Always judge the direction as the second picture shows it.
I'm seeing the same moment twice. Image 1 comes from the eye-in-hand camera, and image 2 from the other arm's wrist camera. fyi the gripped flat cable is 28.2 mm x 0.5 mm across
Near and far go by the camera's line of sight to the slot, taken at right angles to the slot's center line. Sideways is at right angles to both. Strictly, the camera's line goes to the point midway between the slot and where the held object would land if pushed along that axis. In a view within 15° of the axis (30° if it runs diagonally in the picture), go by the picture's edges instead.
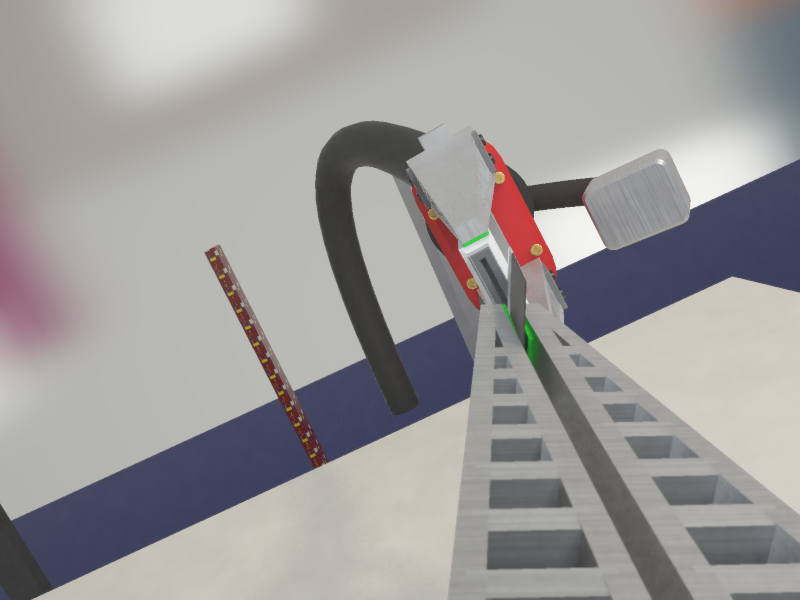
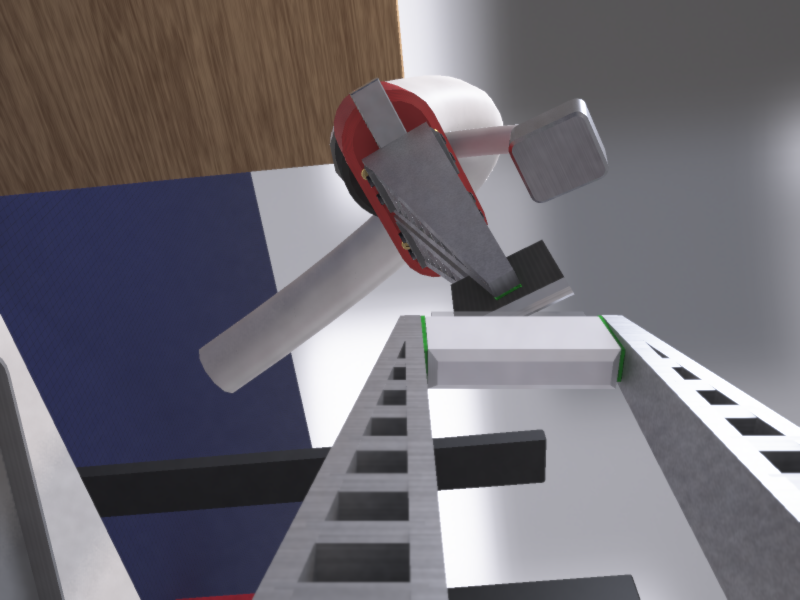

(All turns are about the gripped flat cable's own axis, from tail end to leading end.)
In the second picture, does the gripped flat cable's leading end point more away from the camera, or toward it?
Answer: toward
